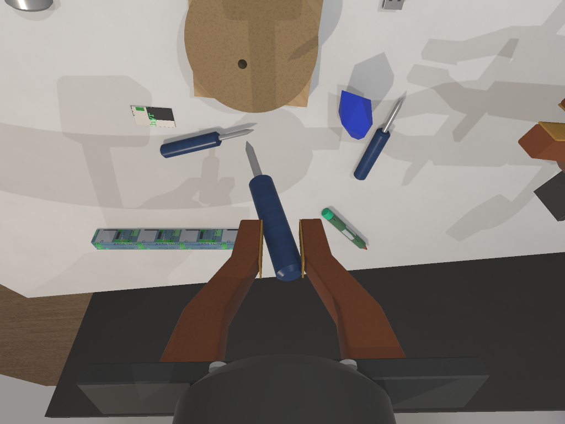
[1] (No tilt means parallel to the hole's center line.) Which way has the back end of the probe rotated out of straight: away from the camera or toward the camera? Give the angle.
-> Away from the camera, 9°

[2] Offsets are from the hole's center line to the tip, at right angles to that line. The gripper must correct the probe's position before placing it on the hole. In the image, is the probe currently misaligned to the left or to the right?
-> To the right

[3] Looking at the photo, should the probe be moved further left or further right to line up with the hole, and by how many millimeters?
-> Further left, 12.4 mm

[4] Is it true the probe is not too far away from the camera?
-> No

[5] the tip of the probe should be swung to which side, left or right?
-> right
